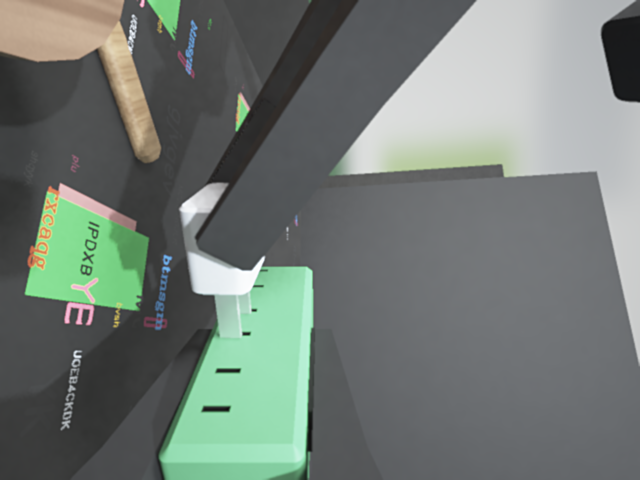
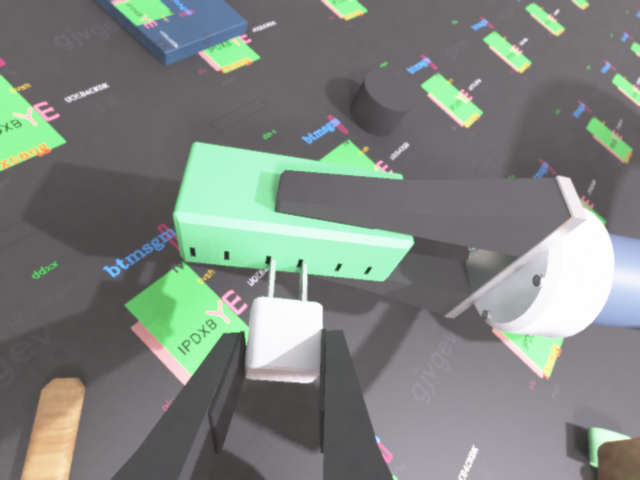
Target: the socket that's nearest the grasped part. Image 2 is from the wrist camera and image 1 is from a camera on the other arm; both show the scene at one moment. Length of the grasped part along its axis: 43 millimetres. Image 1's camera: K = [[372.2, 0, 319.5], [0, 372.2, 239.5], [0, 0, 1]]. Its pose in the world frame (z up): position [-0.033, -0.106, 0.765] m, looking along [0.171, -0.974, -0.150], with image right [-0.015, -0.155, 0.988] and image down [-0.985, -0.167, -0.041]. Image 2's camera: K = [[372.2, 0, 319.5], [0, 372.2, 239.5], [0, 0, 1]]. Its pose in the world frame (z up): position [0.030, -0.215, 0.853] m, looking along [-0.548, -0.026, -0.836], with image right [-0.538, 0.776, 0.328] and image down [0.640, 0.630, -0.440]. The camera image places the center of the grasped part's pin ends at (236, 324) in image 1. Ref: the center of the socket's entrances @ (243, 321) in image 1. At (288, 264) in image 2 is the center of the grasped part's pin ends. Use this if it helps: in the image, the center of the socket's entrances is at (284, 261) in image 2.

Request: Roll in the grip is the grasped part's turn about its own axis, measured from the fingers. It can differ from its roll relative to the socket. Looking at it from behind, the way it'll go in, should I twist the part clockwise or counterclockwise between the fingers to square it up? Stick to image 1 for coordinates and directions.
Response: counterclockwise
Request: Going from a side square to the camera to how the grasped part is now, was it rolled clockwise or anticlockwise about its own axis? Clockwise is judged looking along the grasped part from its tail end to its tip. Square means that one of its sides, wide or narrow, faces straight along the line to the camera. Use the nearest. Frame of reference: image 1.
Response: Clockwise
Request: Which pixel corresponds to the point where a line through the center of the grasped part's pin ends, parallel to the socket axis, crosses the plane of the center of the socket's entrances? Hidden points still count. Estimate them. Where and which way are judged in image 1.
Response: (236, 324)
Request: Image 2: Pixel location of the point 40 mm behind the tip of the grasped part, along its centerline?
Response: (282, 366)
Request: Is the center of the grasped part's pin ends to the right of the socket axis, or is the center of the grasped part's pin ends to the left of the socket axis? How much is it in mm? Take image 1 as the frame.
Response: Left, 2 mm
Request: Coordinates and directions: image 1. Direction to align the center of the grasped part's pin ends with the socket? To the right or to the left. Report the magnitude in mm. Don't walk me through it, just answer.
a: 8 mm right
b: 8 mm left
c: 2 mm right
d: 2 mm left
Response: c
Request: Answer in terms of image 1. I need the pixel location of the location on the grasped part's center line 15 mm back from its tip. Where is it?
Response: (232, 283)
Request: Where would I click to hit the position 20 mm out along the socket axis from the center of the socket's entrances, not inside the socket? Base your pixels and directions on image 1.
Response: (238, 266)
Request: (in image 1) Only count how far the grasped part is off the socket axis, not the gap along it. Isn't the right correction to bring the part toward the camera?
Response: No
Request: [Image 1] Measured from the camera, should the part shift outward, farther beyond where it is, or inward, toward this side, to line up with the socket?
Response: Outward
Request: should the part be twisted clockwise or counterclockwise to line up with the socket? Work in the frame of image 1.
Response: counterclockwise
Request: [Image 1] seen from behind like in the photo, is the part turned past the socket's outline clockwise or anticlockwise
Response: clockwise
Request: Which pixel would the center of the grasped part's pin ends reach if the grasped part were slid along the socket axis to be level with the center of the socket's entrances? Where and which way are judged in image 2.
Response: (288, 264)
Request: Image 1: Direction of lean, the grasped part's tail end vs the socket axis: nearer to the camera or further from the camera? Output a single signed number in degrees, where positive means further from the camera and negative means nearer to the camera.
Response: 0
